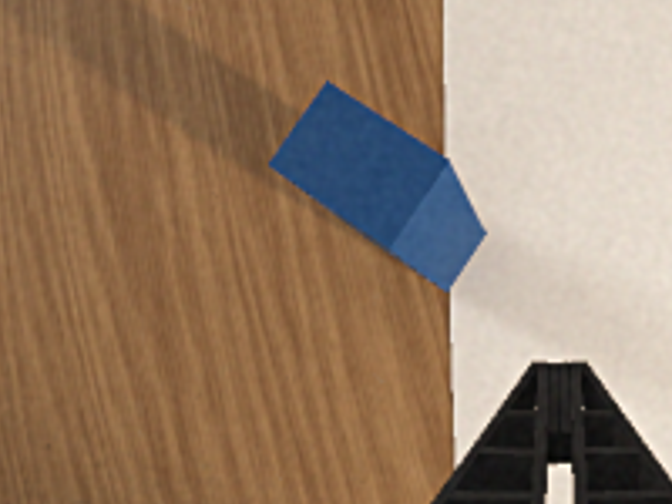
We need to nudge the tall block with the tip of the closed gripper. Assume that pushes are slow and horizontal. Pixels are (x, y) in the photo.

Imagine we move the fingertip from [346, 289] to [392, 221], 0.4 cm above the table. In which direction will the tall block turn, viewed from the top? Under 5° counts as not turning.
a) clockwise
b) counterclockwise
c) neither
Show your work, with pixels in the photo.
In the photo, it goes mostly up.
The center of mass is at [397, 206]. Projected to the push's height, it's at [422, 233].
The push's line passes left of the center of mass.
Pushing up, left of the center of mass, turns it clockwise.
Answer: a
